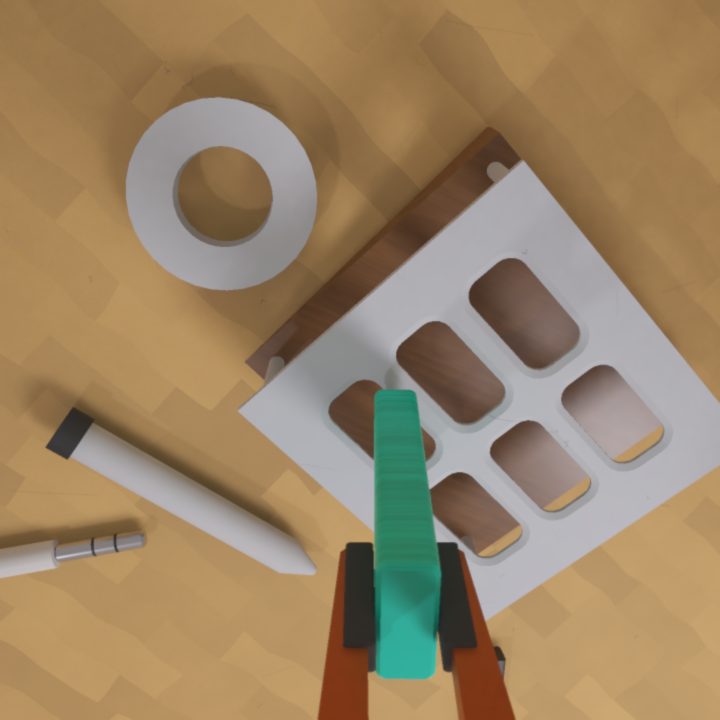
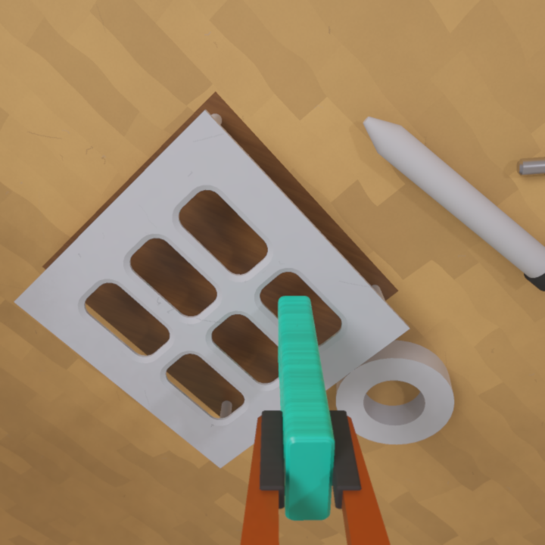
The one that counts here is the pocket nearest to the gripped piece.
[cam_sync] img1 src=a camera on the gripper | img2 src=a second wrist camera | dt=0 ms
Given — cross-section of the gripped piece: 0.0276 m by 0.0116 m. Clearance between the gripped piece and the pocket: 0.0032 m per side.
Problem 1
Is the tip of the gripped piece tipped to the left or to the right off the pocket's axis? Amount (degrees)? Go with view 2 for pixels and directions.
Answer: 1° left
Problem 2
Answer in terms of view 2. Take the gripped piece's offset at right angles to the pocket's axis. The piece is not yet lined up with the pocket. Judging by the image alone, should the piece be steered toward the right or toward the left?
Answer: Toward the right
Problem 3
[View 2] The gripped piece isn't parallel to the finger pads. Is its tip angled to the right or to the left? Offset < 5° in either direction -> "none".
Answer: none
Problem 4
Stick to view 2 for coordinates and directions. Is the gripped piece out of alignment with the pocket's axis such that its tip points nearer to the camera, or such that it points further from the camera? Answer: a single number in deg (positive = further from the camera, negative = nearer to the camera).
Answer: -1
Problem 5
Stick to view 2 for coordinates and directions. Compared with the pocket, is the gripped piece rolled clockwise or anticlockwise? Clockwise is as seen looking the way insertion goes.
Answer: clockwise
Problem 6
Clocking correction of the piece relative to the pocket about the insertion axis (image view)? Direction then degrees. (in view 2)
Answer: CCW 43 deg
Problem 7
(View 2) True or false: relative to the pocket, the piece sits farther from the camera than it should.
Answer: True
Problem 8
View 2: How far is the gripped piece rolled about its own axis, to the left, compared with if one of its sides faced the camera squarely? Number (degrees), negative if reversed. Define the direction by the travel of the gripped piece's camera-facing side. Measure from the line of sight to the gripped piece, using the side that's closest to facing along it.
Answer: -6
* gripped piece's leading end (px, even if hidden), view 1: [394, 432]
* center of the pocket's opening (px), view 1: [382, 431]
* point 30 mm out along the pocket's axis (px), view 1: [386, 491]
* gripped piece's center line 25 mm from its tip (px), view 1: [397, 480]
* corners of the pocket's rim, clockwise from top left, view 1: [320, 412], [366, 374], [444, 450], [398, 485]
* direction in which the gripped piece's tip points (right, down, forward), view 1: [0.02, -0.39, 0.92]
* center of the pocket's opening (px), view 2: [301, 312]
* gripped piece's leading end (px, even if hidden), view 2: [293, 327]
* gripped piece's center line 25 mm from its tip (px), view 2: [297, 366]
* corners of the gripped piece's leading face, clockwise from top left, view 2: [280, 297], [307, 297], [305, 356], [280, 357]
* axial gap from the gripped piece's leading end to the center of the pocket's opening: 6.1 mm
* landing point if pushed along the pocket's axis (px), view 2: [293, 320]
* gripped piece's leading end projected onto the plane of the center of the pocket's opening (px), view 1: [393, 421]
